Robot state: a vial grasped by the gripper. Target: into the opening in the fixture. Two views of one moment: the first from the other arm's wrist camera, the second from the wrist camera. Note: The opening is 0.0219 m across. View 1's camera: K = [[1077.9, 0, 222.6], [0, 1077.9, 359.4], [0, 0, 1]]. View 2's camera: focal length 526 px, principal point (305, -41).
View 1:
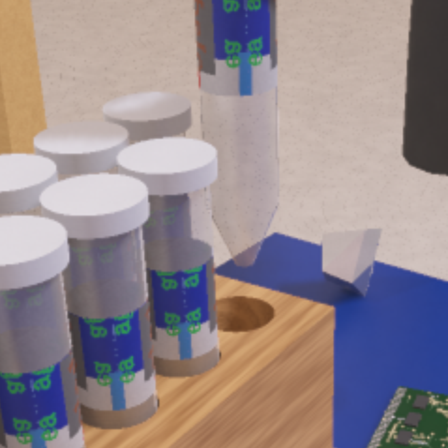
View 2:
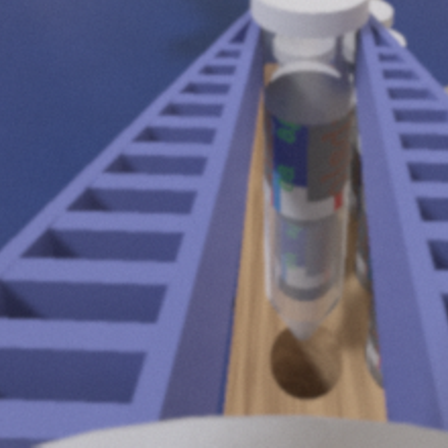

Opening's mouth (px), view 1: (237, 313)
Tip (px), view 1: (244, 262)
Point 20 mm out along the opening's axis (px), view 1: (235, 252)
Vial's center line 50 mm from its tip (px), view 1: (238, 92)
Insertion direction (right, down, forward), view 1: [0.04, 0.85, 0.52]
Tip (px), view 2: (303, 330)
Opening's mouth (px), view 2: (306, 358)
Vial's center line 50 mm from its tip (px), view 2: (306, 192)
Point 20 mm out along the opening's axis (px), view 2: (307, 311)
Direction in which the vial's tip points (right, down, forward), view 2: [-0.02, 0.93, 0.36]
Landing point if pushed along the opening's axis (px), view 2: (302, 367)
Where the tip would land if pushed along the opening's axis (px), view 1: (246, 311)
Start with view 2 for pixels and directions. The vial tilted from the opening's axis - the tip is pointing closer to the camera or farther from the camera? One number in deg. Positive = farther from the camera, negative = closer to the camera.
0
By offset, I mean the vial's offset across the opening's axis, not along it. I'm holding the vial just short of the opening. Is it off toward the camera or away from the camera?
It's off toward the camera.
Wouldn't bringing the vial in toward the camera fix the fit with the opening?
No
